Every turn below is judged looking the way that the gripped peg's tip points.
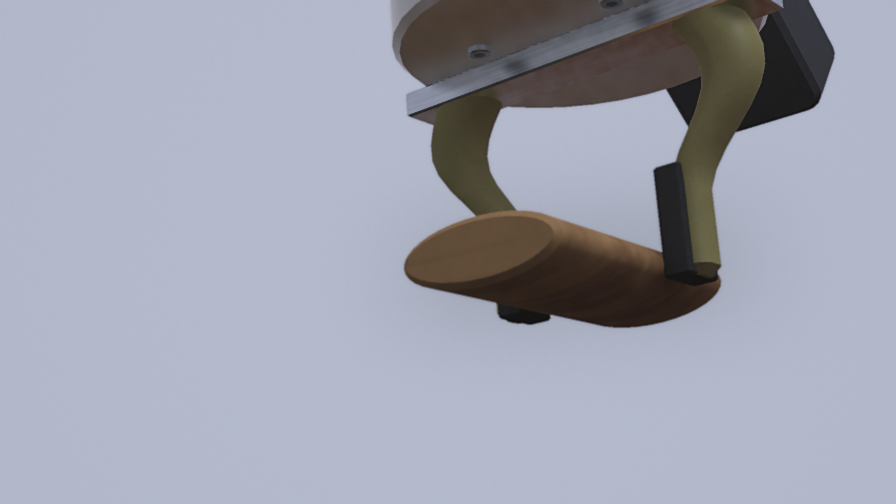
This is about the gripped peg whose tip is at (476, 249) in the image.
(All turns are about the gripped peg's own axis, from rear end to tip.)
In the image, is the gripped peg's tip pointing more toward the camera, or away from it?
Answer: Toward
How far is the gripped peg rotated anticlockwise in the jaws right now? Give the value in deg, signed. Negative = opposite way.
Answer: 1
